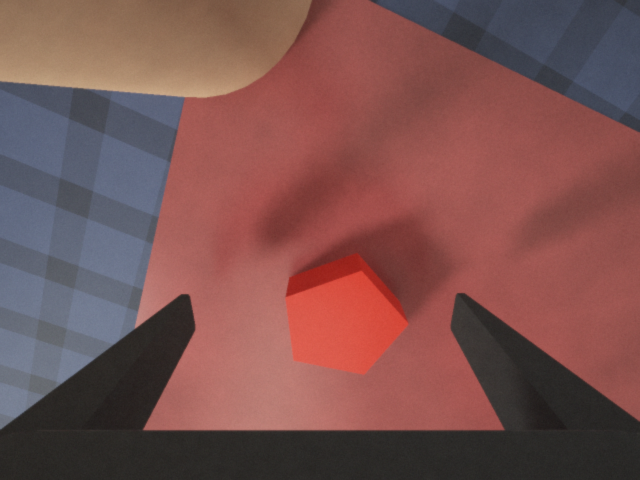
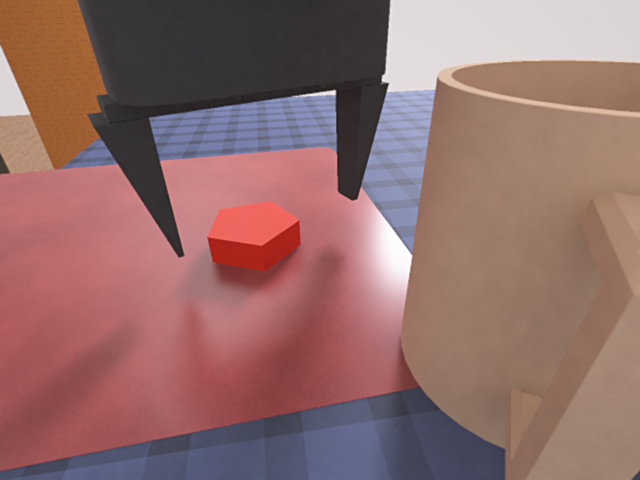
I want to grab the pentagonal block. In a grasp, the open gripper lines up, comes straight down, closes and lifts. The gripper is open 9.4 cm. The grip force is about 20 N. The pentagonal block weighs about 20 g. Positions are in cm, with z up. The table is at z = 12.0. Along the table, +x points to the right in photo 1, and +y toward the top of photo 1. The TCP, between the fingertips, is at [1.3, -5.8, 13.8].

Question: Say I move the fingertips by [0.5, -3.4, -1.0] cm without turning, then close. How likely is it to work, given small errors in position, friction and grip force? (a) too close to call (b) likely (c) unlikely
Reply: a
